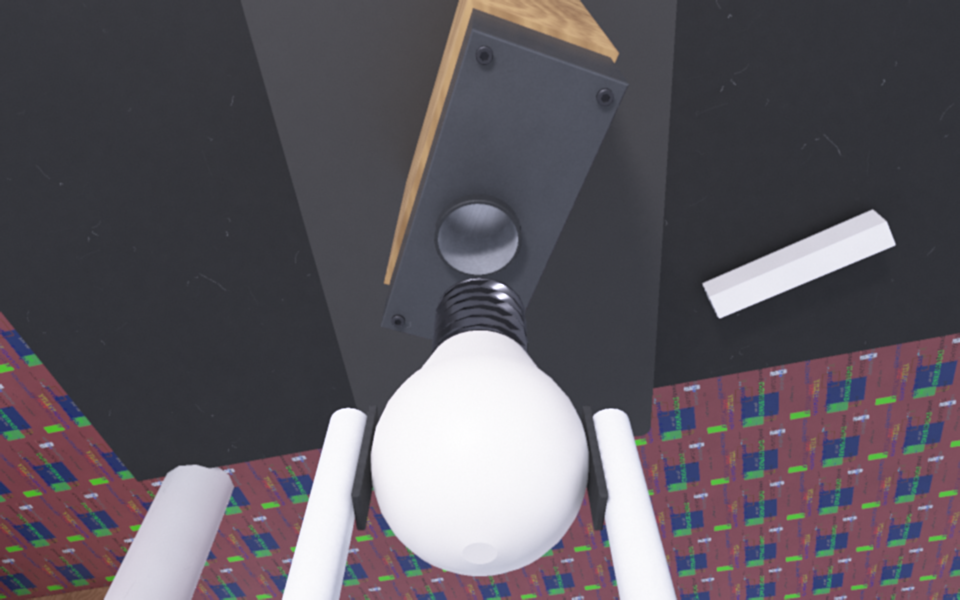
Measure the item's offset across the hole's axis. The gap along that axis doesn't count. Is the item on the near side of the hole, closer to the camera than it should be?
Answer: No
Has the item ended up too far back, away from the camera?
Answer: Yes
